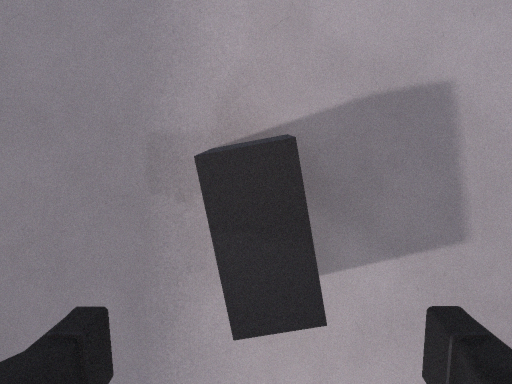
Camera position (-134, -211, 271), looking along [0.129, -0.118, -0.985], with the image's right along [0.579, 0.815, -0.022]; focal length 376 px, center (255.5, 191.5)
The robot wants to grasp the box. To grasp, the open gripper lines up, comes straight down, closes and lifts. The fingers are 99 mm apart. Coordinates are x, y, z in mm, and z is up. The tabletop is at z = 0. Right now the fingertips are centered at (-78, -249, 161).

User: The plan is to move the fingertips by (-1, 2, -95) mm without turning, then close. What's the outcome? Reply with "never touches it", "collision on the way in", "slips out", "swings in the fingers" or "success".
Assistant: success

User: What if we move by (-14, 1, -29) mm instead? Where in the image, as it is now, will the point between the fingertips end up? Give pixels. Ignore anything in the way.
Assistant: (247, 271)

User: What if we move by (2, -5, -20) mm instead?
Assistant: (257, 322)

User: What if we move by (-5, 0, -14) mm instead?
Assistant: (257, 309)

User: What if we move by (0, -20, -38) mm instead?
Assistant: (226, 316)

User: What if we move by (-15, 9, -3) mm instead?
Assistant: (263, 287)
